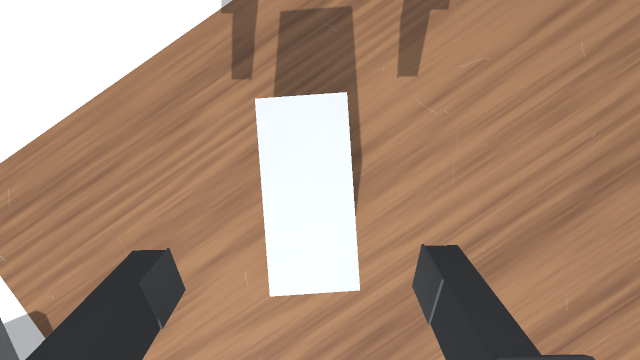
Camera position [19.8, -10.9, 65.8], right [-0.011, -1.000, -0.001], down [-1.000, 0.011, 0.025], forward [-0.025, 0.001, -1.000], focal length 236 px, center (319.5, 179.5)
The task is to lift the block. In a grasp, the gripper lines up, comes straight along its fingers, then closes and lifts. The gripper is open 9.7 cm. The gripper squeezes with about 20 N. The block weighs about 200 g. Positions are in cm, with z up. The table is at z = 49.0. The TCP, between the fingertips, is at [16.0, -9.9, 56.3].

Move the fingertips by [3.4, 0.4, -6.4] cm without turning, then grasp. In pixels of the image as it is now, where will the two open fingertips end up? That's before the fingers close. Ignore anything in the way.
[227, 181] and [371, 179]

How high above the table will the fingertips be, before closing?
0.9 cm

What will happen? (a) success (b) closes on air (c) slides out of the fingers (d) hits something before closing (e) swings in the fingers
a
